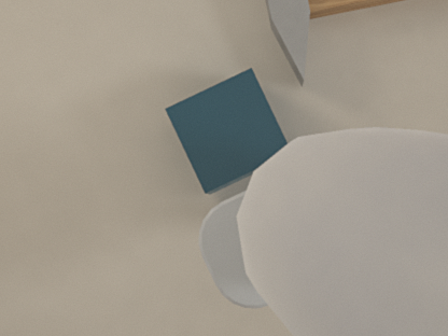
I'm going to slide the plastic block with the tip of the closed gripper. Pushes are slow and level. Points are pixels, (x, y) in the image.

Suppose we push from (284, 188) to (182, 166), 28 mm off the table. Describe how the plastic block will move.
It slides, and turns clockwise by about 30° (seen from above).
